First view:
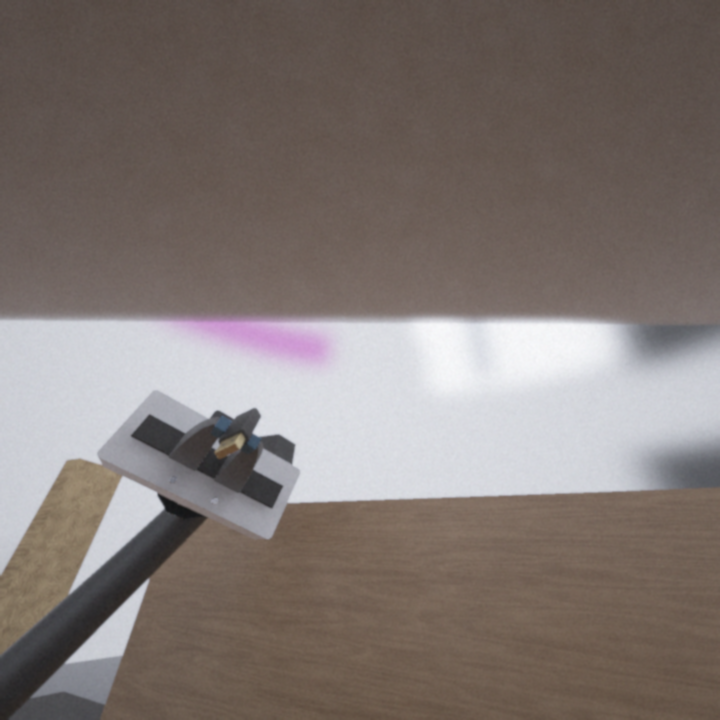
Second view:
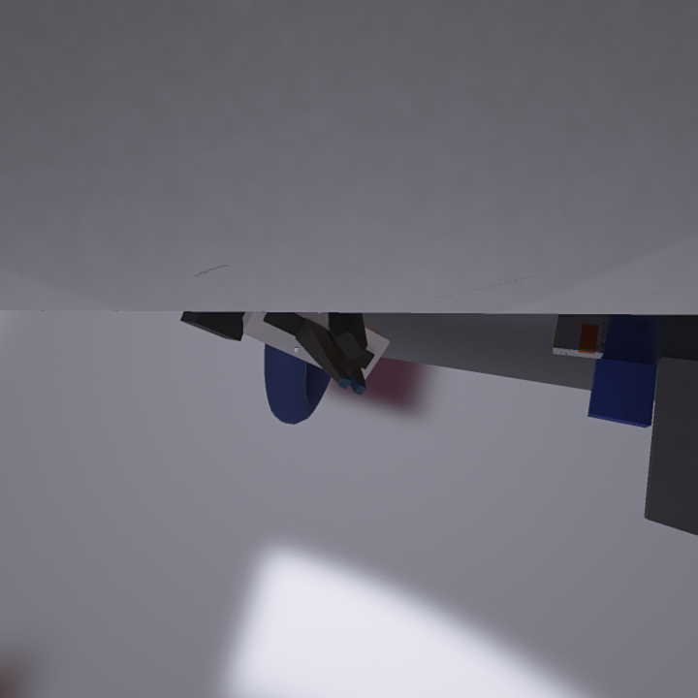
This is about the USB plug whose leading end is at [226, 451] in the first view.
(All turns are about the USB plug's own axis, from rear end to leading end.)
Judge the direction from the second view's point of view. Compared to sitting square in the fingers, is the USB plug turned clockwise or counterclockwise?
Counterclockwise
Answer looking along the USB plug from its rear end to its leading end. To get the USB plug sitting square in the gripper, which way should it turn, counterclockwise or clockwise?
Clockwise
